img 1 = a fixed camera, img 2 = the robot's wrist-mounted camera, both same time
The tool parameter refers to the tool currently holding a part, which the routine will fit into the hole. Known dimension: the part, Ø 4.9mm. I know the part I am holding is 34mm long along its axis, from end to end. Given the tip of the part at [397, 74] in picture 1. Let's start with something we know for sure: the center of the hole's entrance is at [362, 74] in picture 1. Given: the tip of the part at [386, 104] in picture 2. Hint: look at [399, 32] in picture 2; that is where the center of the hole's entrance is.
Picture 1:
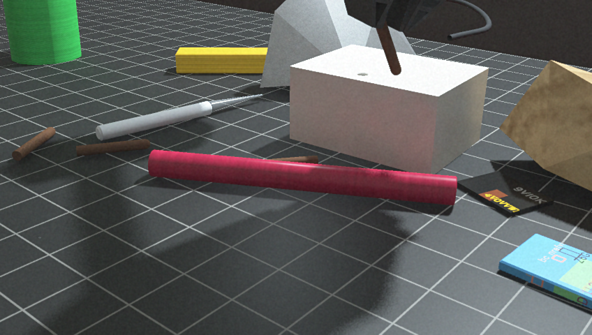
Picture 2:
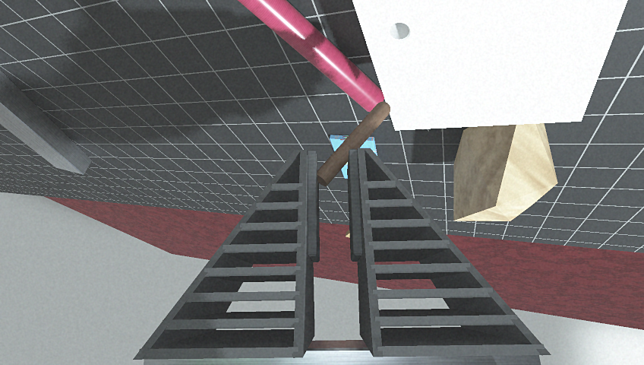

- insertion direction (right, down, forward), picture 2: [0.22, -0.88, 0.43]
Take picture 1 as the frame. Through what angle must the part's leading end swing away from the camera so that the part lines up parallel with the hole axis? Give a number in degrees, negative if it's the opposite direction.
-17.4
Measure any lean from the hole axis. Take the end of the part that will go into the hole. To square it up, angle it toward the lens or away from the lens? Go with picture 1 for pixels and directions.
Toward the lens
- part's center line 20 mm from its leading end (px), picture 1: [384, 35]
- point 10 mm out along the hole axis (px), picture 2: [394, 59]
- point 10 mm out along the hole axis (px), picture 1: [363, 52]
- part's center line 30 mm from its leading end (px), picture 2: [328, 170]
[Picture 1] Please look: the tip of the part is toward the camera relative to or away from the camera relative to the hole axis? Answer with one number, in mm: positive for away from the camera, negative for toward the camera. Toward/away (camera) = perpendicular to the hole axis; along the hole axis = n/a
-16.8
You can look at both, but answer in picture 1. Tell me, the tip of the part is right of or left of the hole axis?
right
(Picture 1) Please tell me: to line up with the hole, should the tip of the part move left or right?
left
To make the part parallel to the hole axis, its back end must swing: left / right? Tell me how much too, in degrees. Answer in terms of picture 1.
right, 19.6°
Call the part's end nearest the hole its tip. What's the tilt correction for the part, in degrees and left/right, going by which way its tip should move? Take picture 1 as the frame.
19.6° left
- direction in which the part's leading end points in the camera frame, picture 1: [0.36, 0.73, 0.58]
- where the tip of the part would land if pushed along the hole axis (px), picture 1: [396, 86]
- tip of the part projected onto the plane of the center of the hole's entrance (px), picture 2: [389, 91]
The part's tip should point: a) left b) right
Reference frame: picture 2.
a
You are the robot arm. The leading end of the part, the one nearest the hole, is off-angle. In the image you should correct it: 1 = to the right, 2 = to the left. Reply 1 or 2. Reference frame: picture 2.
2
